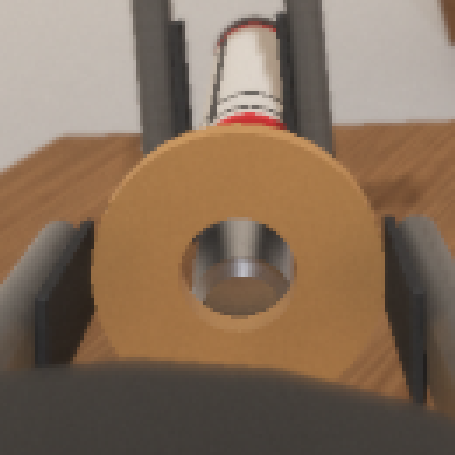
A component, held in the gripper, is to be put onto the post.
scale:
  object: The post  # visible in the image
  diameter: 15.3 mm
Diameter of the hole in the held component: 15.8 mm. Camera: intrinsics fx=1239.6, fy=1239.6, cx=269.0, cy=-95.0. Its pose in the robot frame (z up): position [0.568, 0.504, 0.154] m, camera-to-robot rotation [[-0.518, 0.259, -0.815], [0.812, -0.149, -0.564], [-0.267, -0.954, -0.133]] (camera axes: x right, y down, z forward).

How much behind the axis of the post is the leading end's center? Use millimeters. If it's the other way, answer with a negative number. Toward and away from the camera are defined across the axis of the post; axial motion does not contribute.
-8.3

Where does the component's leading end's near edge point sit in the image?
(246, 122)

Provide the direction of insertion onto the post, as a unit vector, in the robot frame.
[-0.84, -0.54, -0.01]

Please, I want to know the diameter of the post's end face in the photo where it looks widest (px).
83 px

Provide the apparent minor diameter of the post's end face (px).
78 px

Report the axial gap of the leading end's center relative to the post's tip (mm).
1.3 mm

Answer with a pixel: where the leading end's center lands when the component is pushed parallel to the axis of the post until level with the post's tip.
(239, 257)

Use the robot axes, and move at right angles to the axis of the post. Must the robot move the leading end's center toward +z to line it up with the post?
no

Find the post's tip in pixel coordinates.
(242, 315)

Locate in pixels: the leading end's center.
(239, 261)

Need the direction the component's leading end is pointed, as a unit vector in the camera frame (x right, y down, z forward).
[0.00, -0.12, 0.99]

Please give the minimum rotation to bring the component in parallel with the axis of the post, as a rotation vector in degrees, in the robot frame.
[0, 0, 0]

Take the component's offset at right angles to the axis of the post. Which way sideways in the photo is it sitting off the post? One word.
left

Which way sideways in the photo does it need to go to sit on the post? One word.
right

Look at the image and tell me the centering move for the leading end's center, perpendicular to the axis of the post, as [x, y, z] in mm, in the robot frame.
[1.1, -1.5, -8.1]
